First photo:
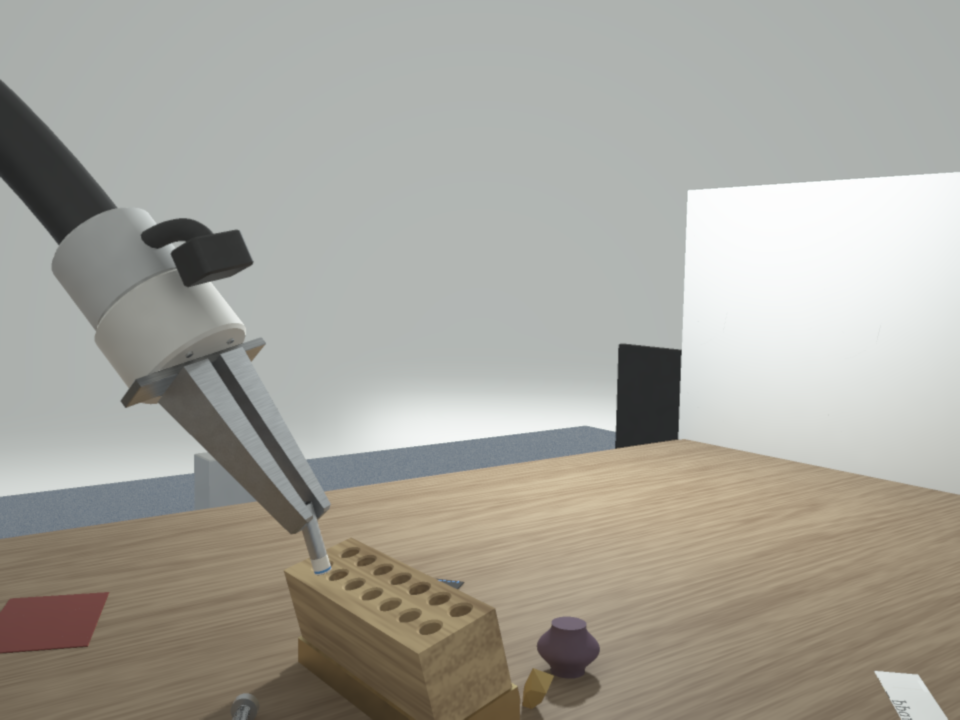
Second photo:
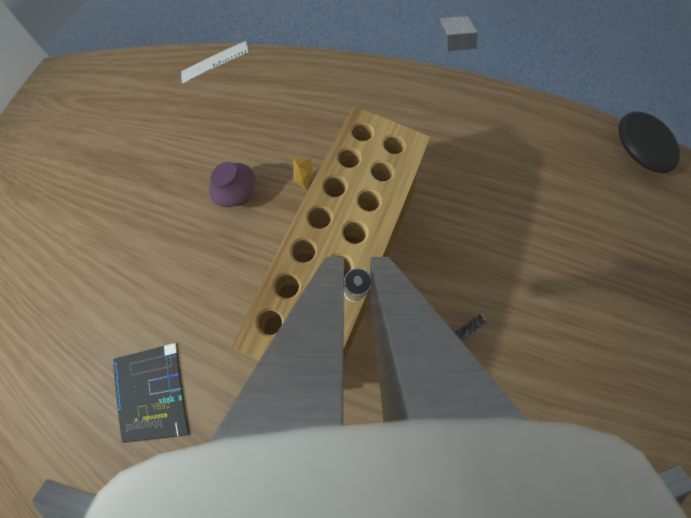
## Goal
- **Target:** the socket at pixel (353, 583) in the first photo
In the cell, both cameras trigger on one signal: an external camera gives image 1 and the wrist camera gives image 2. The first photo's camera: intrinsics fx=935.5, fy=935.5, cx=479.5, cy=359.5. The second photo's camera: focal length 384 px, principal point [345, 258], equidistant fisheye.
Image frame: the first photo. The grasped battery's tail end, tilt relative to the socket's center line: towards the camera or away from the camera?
Away
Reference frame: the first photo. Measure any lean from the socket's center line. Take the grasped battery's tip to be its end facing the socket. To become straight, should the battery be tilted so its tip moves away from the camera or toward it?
It should be tilted so its tip moves away from the camera.
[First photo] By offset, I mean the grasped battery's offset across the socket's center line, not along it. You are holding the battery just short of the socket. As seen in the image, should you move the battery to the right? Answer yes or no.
Yes
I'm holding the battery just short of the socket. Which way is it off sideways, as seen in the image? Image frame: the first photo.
Left.
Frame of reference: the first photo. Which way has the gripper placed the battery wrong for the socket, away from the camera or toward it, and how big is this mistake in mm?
Away from the camera, 6.0 mm.
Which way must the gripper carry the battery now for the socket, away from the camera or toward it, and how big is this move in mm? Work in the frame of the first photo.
Toward the camera, 6.0 mm.
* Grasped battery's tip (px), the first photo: [323, 571]
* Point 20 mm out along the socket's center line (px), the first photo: [346, 554]
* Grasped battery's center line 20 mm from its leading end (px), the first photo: [314, 541]
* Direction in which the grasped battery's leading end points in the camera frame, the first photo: [0.25, 0.96, 0.14]
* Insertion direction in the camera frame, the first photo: [0.19, 0.95, 0.26]
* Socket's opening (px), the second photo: [339, 266]
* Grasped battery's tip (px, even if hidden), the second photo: [355, 291]
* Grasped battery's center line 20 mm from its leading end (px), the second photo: [356, 287]
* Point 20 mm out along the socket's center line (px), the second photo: [342, 255]
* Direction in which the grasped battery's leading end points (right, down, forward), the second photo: [0.00, 0.17, 0.99]
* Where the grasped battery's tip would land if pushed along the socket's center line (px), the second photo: [352, 295]
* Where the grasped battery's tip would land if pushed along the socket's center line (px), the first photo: [327, 587]
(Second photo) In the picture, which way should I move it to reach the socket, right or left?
left
